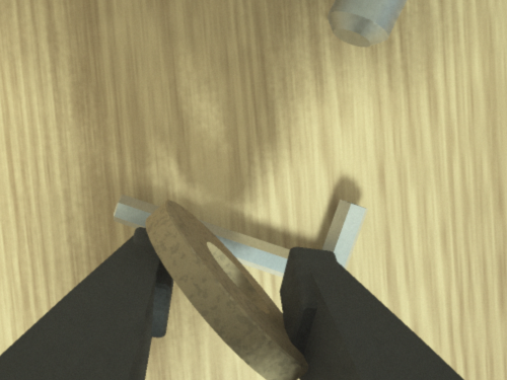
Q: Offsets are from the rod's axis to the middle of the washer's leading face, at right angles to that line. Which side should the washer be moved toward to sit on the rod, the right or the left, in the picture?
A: left
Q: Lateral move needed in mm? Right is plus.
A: -0.8 mm
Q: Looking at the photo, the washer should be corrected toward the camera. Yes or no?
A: No
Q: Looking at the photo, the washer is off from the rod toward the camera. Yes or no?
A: Yes
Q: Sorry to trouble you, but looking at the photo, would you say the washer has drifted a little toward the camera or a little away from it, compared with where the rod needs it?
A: toward
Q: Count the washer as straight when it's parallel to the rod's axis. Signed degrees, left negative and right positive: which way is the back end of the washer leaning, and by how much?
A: -21.1°
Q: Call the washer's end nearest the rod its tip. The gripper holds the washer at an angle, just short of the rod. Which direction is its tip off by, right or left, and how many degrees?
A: Right, 21.1 degrees
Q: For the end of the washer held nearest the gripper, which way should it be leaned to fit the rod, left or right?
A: right
